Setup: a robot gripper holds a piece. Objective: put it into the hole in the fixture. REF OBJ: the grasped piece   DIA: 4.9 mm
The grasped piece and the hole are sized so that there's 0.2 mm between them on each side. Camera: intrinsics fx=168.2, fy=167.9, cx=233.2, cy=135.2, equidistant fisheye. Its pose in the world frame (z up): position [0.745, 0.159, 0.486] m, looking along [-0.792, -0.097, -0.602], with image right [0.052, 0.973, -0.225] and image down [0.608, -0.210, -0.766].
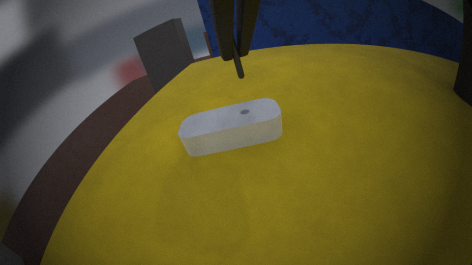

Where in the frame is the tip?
(242, 78)
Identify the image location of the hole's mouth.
(244, 111)
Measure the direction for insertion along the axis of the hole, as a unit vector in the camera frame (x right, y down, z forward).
[0.23, 0.77, 0.60]
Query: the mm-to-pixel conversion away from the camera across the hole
0.8
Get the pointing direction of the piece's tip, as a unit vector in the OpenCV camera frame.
[0.26, 0.76, 0.60]
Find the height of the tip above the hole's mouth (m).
0.0092 m
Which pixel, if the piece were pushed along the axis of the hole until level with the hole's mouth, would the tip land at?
(244, 89)
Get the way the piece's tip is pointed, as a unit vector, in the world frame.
[0.00, 0.04, -1.00]
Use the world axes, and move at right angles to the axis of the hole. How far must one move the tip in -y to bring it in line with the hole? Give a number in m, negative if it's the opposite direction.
0.0036
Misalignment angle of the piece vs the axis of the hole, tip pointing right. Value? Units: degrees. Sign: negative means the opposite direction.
2
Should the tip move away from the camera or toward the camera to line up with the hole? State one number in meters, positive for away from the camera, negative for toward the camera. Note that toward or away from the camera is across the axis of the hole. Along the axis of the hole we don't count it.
-0.0337
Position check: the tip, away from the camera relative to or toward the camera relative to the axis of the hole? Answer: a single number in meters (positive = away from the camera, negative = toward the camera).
0.0337
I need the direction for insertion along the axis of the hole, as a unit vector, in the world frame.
[0.00, 0.00, -1.00]
